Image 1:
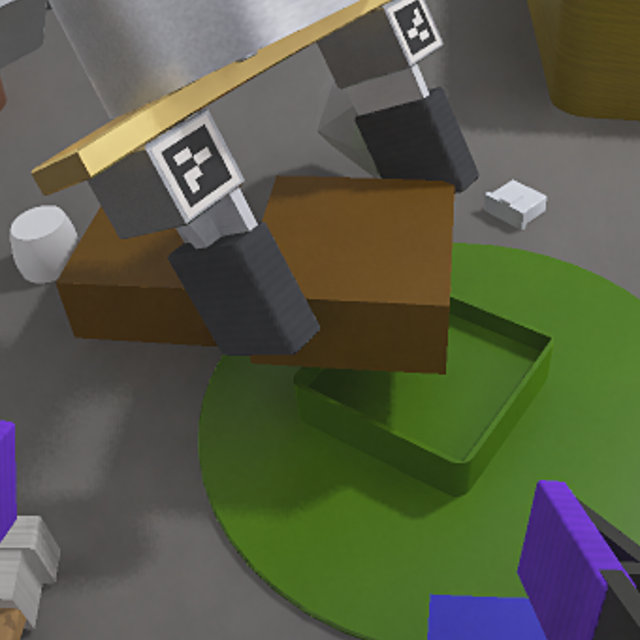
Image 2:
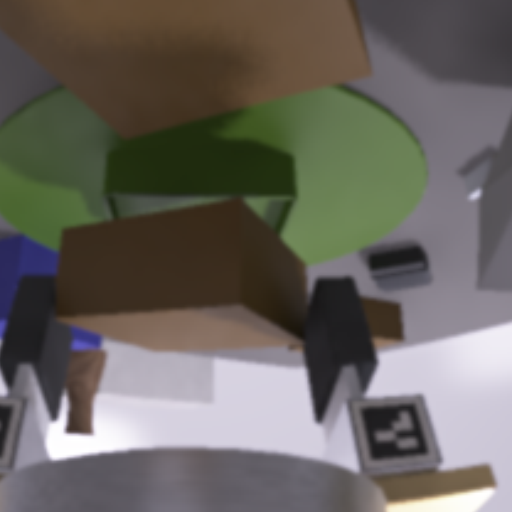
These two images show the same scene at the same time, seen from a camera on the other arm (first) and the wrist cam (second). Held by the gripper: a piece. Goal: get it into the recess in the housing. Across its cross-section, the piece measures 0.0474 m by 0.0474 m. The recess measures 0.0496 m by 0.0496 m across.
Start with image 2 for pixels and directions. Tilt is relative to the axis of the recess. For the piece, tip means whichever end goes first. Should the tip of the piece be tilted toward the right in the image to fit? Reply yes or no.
no

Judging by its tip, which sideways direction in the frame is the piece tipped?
Right

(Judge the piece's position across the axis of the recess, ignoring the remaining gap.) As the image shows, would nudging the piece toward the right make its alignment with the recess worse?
No

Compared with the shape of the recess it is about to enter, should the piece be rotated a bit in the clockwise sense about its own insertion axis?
Yes

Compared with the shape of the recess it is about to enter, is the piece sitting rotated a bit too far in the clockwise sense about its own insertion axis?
No

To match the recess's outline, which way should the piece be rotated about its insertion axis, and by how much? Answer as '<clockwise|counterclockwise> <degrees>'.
clockwise 28.0

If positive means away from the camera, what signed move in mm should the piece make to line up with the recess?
+20.0 mm

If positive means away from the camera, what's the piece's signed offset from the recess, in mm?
-20.0 mm

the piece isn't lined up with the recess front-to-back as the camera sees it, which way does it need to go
back, away from the camera

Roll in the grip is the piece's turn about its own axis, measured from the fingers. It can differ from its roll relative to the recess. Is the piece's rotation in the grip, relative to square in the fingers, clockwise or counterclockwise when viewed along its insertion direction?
Counterclockwise

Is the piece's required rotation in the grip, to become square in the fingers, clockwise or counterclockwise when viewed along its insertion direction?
Clockwise
